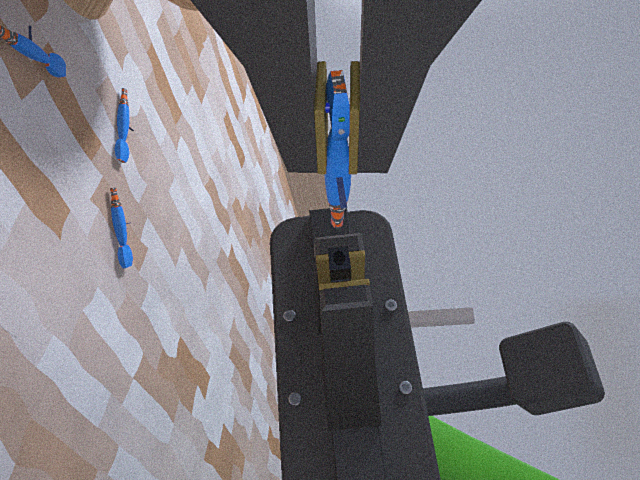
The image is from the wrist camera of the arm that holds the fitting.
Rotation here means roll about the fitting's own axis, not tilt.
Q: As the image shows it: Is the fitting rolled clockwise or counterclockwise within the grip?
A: counterclockwise
